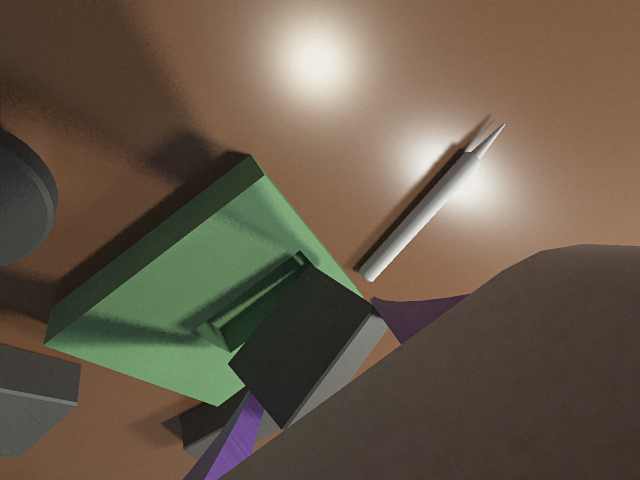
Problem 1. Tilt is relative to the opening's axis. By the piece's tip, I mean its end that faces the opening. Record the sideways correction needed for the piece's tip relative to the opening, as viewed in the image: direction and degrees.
Right, 19°
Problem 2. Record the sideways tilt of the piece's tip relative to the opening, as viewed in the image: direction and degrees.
Left, 19°
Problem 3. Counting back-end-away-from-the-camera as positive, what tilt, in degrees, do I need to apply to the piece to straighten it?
2 degrees
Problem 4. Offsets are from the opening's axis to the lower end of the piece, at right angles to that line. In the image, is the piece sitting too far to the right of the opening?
Yes
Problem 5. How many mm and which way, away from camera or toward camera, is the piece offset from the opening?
2.1 mm away from the camera.
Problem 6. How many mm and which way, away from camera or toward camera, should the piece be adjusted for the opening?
2.1 mm toward the camera.
